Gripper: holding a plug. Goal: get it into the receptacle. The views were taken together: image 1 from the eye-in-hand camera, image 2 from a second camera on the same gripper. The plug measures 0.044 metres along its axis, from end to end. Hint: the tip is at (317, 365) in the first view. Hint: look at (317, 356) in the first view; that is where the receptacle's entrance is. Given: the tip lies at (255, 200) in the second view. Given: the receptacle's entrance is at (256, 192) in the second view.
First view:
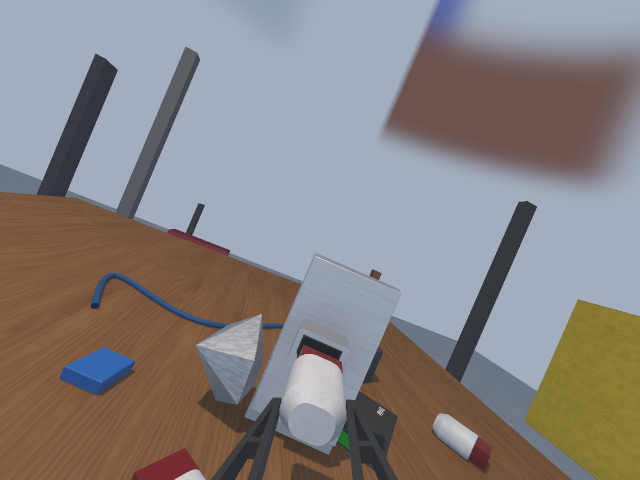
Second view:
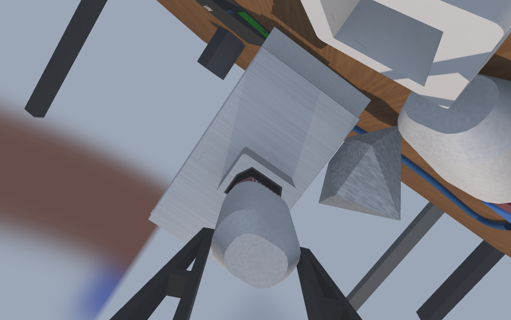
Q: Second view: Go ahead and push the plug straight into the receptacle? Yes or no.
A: Yes. It's lined up and straight, so push it straight in.

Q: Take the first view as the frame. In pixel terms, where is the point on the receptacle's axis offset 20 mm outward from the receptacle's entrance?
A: (315, 374)

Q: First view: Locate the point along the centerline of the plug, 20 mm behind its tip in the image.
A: (315, 386)

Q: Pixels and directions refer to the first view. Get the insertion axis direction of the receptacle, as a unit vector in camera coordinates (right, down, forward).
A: [0.03, 0.00, 1.00]

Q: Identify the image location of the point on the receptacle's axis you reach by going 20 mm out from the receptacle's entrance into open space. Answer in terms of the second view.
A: (256, 209)

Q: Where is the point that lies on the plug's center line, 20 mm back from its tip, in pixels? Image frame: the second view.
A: (255, 221)

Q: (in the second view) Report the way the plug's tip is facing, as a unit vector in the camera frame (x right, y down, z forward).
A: [0.00, -0.21, 0.98]

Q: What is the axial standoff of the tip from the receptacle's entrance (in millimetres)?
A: 10.4 mm

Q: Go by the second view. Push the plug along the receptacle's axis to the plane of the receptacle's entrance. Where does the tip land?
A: (255, 191)

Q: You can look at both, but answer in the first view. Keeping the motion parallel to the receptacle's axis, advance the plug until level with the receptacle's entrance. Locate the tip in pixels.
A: (317, 356)
